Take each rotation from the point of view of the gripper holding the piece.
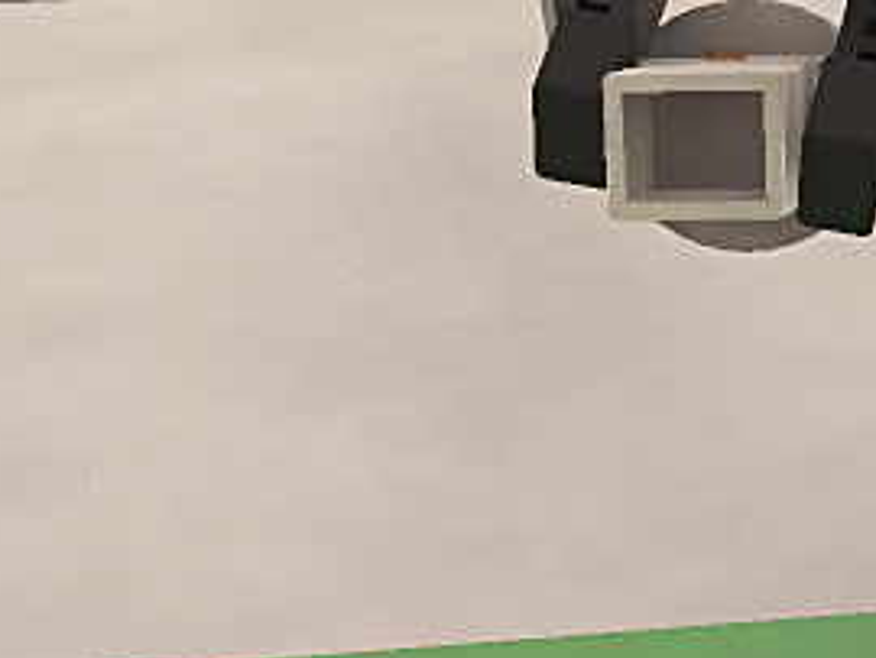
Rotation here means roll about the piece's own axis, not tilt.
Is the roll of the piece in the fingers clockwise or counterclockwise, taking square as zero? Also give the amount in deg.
clockwise, 10°
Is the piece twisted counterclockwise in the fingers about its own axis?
no
